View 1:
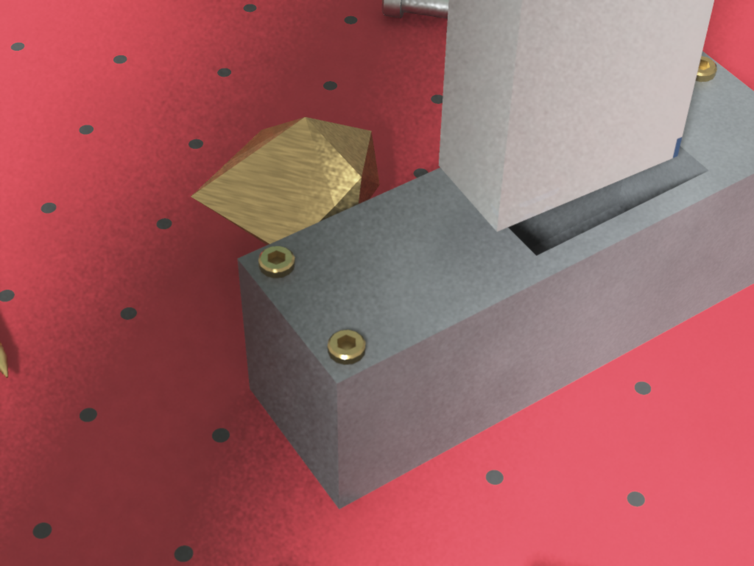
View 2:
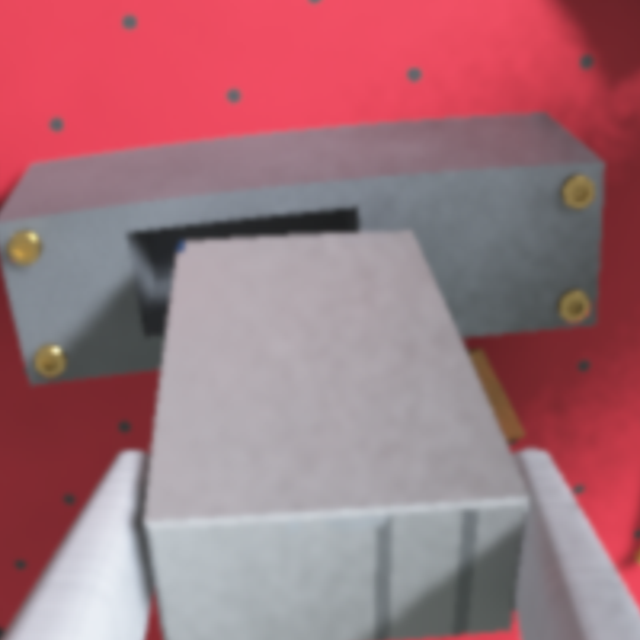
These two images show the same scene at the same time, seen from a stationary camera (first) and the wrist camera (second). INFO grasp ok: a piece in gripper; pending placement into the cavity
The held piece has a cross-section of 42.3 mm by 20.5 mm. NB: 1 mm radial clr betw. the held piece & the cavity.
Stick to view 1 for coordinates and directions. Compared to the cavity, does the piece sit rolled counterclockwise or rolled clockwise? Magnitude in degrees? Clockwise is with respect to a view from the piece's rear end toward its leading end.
Clockwise, 3°

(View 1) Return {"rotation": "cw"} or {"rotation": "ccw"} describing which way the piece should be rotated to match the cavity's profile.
{"rotation": "ccw"}

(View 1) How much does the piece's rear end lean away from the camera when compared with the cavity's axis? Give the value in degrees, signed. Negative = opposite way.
0

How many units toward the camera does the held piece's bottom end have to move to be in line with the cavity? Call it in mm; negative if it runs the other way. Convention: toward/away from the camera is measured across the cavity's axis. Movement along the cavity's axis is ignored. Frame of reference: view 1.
-6

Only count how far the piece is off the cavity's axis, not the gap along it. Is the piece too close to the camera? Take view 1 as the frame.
Yes.
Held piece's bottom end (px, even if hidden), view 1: [558, 163]
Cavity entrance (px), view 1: [589, 178]
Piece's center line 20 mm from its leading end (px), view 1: [570, 82]
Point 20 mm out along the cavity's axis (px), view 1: [602, 102]
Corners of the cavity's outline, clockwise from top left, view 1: [467, 186], [636, 109], [708, 170], [536, 255]
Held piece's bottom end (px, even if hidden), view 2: [297, 286]
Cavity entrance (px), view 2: [248, 272]
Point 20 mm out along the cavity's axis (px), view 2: [249, 316]
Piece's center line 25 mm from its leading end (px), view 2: [306, 347]
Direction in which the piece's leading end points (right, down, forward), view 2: [-0.10, -0.55, 0.83]
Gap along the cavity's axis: 9 mm
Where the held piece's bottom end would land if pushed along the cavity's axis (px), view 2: [294, 268]
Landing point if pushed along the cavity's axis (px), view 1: [553, 195]

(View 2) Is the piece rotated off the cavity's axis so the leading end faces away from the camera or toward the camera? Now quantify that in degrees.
0°
